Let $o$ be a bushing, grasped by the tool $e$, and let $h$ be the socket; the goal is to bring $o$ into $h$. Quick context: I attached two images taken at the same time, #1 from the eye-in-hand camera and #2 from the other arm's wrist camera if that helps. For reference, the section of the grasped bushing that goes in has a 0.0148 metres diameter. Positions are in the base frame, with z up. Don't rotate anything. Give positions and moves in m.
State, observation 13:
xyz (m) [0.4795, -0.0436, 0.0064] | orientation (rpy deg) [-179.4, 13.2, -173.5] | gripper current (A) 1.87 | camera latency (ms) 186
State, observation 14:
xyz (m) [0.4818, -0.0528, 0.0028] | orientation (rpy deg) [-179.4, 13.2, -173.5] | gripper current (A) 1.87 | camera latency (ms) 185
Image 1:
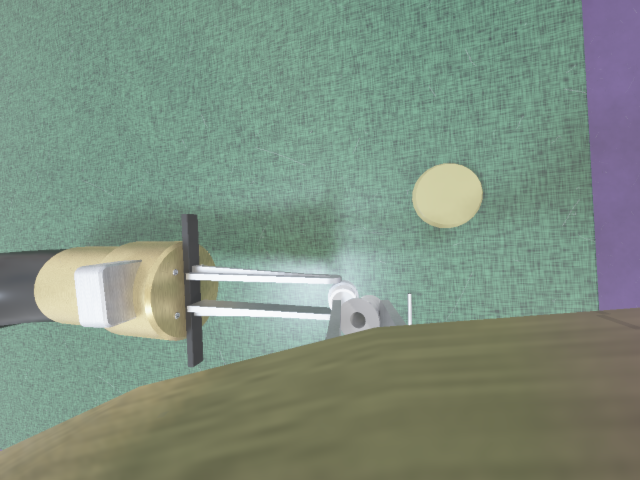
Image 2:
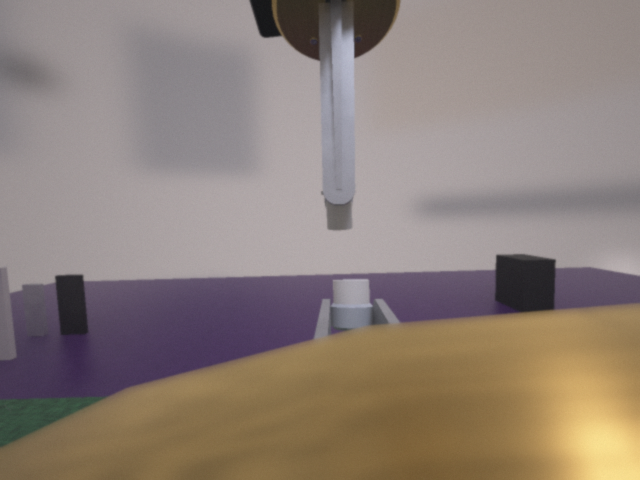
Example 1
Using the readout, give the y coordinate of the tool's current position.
-0.0528 m
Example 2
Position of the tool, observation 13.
[0.4795, -0.0436, 0.0064]
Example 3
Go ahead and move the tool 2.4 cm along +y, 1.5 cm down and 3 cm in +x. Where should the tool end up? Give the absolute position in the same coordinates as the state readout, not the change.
[0.5118, -0.0288, -0.0122]
